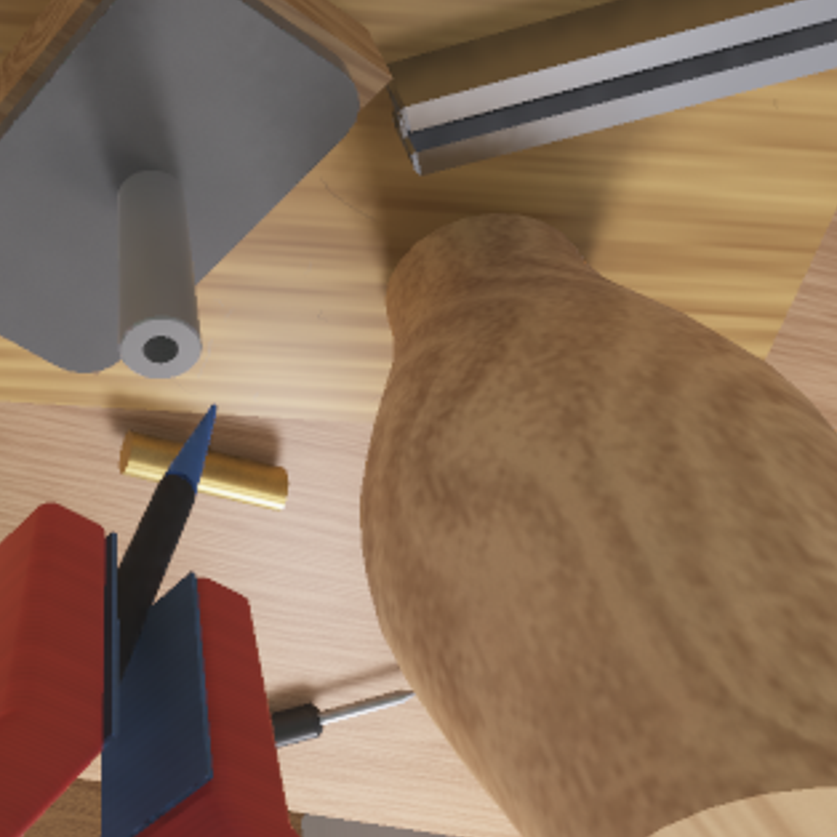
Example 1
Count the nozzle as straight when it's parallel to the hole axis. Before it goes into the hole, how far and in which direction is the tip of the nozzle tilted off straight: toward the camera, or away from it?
17.9° away from the camera
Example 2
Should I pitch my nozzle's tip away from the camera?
No.
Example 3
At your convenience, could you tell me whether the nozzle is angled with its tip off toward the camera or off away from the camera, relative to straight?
Away
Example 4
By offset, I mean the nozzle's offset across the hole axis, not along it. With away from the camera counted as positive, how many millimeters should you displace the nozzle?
2.0 mm
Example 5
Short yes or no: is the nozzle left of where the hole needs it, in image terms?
No
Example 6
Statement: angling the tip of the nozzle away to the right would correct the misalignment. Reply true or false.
false
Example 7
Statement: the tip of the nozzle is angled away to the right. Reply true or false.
true
